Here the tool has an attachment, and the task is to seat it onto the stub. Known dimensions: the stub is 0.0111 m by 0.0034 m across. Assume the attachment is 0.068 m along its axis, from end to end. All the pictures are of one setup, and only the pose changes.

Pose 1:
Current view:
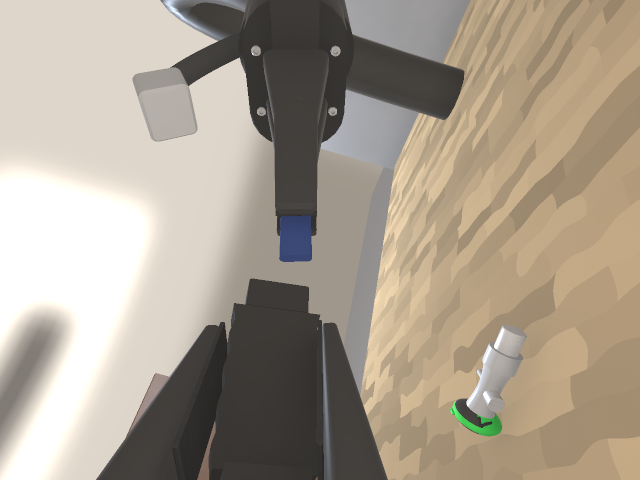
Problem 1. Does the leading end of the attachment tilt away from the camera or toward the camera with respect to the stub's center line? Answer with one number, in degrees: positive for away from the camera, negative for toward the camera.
2
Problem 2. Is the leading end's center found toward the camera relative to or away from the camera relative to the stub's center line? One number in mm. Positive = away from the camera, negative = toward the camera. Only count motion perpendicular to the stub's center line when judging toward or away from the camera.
-6.0
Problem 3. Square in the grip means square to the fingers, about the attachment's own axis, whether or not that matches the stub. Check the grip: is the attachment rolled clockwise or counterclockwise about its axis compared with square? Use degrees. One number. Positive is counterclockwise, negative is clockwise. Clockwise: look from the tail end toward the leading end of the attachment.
-15
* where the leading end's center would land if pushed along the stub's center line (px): (279, 246)
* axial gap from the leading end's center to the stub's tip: 18.5 mm

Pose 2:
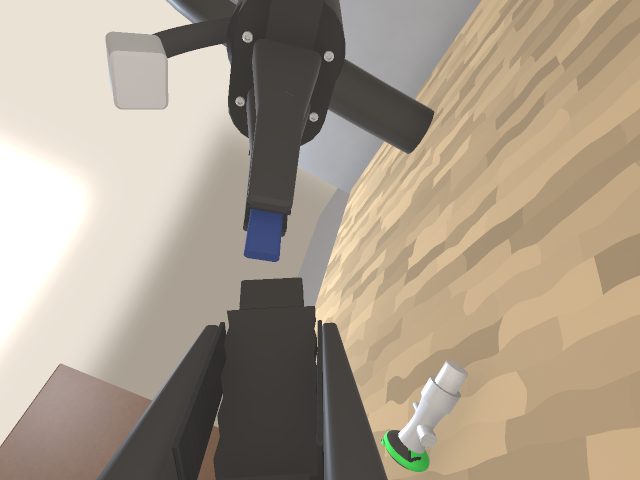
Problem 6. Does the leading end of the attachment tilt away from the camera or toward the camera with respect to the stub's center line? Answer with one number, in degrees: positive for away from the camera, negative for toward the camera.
-7
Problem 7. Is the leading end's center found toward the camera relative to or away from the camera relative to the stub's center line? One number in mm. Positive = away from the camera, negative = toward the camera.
0.5
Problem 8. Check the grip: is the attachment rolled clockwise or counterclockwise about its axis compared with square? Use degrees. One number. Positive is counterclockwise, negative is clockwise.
0
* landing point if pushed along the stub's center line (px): (275, 258)
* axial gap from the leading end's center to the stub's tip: 11.2 mm

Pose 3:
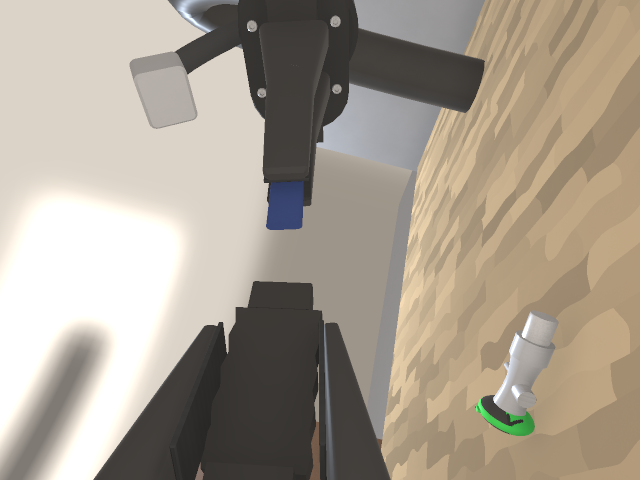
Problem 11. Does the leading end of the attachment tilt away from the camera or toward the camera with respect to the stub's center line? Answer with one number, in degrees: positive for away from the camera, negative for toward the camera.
-1
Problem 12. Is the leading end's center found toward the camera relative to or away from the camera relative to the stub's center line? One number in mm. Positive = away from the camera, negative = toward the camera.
11.7
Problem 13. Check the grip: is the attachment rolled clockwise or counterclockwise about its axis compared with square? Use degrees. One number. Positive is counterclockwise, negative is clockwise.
0
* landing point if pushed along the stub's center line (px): (286, 252)
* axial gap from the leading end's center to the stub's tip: 16.2 mm

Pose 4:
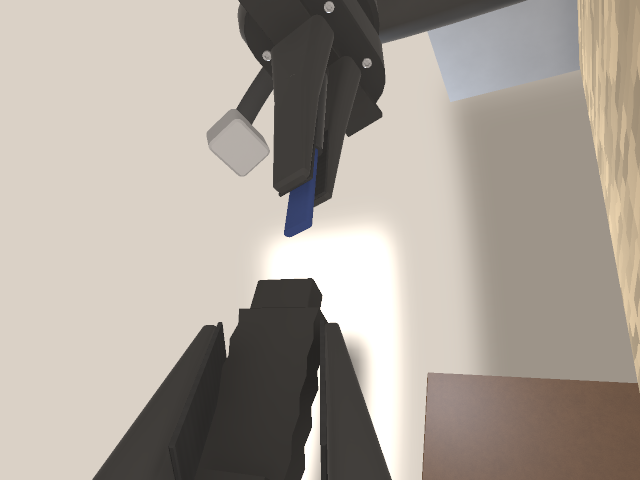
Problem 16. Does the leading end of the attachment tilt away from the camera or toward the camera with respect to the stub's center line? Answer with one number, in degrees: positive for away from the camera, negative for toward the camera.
-6
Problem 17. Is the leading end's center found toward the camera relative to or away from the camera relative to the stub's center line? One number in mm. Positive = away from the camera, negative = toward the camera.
0.0
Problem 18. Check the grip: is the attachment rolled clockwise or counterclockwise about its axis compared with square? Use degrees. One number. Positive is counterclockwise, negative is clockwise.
17
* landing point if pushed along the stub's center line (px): (297, 229)
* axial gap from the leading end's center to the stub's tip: 23.9 mm

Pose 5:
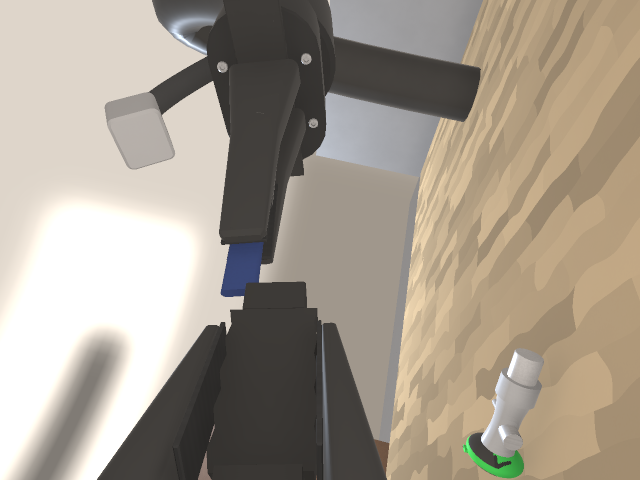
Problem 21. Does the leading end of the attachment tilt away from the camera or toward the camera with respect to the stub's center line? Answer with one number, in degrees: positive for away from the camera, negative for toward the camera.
0
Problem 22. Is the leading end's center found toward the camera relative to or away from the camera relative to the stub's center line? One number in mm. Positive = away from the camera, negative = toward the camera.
-2.4
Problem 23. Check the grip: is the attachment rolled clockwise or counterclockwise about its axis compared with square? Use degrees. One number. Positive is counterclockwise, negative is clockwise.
0
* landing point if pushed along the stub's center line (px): (277, 291)
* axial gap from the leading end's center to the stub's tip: 0.2 mm

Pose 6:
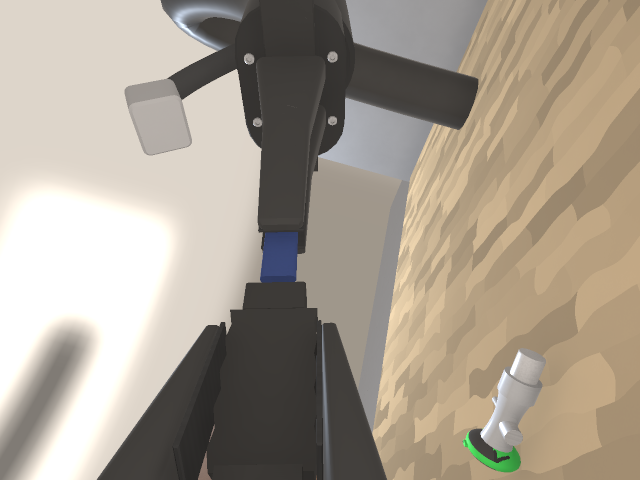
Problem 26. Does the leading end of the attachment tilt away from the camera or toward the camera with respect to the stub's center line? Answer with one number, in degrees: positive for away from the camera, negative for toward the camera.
0
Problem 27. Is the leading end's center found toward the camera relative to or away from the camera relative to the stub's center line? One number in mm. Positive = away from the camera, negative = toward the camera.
0.0
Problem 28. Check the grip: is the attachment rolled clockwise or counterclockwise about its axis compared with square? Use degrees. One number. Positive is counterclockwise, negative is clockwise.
0
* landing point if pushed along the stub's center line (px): (278, 279)
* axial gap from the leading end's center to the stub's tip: 4.8 mm

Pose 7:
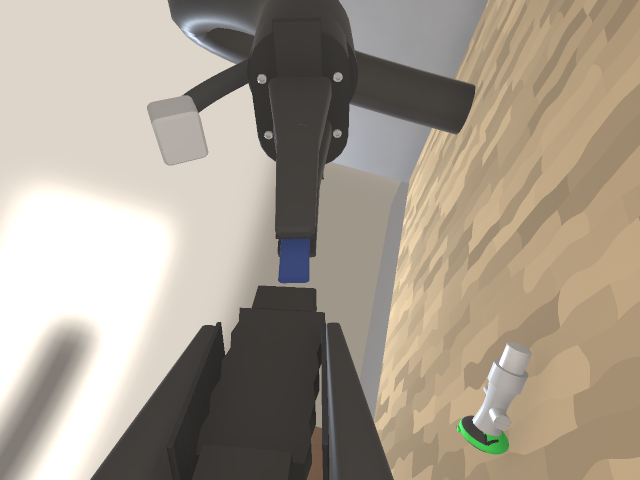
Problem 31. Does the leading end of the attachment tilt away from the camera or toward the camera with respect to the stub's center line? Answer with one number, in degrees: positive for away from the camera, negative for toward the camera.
8
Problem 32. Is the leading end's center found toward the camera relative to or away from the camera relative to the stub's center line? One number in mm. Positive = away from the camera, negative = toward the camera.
-13.7
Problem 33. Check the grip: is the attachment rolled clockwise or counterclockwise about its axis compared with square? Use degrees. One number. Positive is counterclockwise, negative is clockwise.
0
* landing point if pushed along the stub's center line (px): (290, 253)
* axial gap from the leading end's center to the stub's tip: 18.4 mm
